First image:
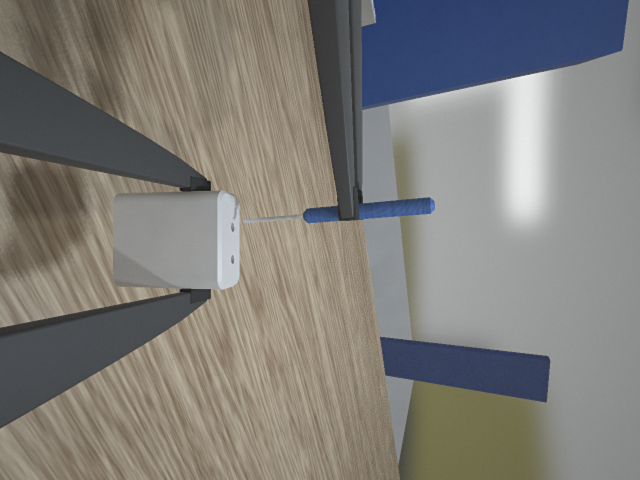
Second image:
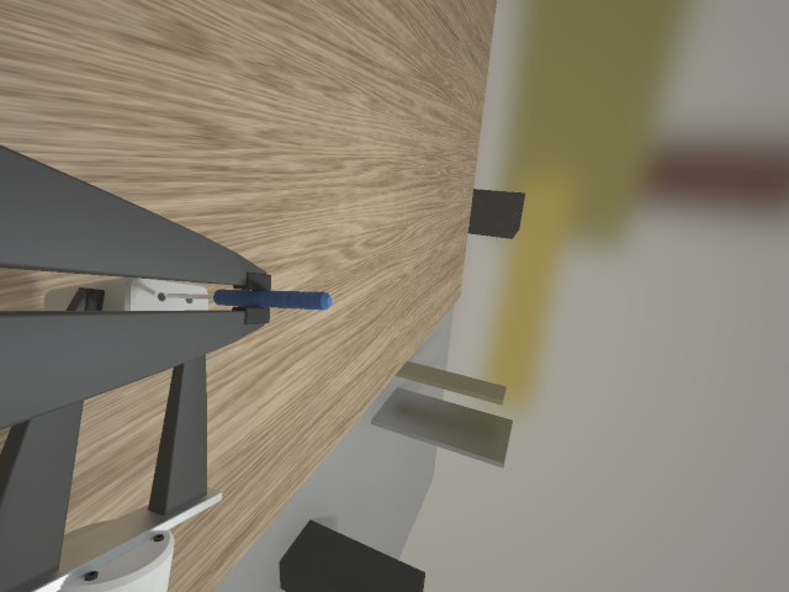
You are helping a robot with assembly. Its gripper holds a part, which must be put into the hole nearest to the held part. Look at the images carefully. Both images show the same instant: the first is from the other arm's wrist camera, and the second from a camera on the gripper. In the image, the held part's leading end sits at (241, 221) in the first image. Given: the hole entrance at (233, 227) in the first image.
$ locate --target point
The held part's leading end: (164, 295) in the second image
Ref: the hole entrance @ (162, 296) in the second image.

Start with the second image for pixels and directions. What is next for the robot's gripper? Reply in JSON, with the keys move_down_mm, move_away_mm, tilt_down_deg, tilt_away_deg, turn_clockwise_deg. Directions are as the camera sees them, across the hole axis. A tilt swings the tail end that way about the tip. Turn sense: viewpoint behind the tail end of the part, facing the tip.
{"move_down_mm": 0.5, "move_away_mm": 2.8, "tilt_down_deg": -7, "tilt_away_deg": 5, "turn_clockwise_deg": 0}

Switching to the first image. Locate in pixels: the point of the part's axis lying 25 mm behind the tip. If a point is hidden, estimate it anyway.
(286, 217)

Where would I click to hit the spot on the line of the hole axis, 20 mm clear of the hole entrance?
(270, 226)

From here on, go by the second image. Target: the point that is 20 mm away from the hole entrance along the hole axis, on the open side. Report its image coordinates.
(193, 292)

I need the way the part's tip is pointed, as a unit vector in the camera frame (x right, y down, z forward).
[-0.93, -0.03, 0.37]

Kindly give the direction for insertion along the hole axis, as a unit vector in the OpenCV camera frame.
[-0.95, 0.11, 0.31]

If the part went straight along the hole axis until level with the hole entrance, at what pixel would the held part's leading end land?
(156, 296)

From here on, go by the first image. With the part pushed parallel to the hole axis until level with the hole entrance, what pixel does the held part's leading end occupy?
(233, 221)
